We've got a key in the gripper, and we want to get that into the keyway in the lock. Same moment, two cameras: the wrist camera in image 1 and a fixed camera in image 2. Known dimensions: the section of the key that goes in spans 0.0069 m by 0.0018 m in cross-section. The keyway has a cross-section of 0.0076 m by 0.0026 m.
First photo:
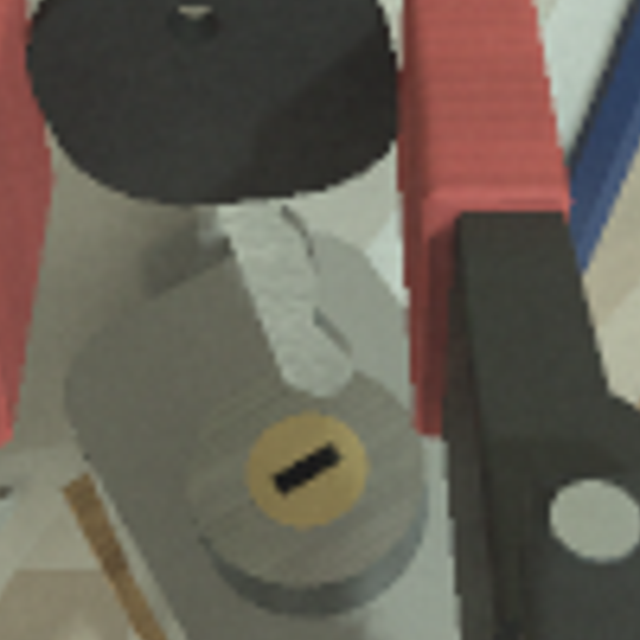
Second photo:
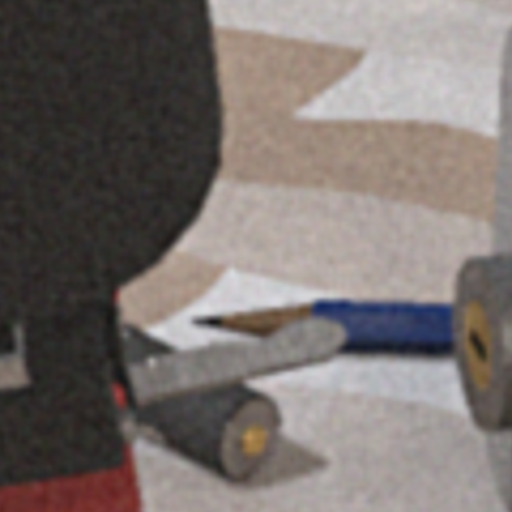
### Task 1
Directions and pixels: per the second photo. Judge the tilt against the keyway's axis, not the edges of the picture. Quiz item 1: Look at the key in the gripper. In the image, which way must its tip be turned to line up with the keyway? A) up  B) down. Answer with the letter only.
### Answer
B
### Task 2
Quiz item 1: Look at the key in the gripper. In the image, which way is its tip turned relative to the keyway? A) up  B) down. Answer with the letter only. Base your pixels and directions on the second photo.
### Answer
A
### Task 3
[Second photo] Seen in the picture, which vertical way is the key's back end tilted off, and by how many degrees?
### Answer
Down, 6.6°
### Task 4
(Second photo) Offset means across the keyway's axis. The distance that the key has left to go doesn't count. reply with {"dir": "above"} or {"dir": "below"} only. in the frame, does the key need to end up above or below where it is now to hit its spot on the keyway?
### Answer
{"dir": "below"}
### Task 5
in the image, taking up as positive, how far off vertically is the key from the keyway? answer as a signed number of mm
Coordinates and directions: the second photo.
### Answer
+3.5 mm
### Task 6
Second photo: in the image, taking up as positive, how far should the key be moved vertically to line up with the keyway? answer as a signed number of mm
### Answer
-3.5 mm
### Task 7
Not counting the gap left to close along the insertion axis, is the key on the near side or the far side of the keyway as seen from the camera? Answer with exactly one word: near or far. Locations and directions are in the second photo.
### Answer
far
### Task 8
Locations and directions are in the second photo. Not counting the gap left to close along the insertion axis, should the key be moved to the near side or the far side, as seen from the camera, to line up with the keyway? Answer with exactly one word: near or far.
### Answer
near
